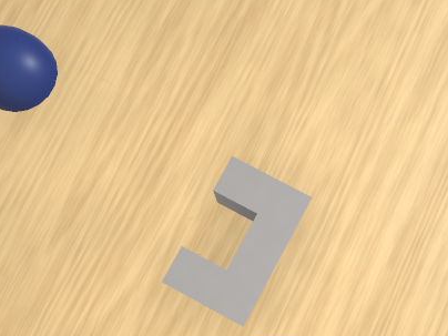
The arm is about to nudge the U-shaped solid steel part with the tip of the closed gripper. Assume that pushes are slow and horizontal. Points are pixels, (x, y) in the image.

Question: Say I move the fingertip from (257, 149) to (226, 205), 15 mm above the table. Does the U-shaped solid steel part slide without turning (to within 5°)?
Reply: No
